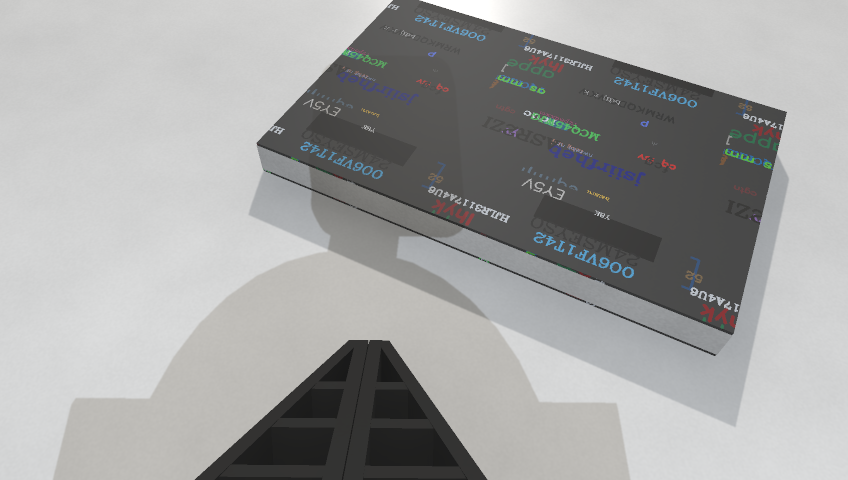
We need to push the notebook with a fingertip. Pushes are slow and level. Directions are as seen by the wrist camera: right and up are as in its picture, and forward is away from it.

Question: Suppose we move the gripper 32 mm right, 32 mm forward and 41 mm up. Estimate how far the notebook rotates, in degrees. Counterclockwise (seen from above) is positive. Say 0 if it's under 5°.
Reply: 0

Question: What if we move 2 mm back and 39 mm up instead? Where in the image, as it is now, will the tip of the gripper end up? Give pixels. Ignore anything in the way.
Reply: [368, 190]

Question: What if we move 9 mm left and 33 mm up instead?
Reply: [329, 216]

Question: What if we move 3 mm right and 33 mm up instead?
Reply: [380, 218]

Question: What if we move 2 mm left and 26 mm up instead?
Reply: [362, 249]
